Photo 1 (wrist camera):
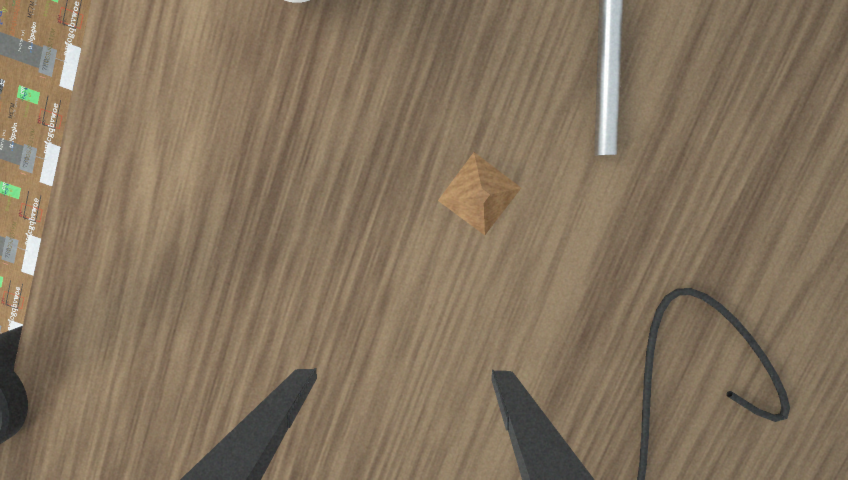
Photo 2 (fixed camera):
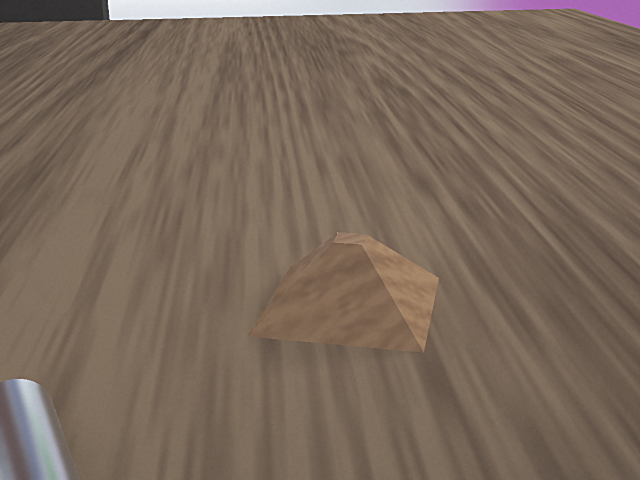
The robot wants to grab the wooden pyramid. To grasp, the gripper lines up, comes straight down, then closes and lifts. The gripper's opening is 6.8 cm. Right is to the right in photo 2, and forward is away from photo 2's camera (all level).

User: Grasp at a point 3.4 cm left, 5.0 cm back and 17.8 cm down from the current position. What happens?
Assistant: The fingers miss it, and close on air.
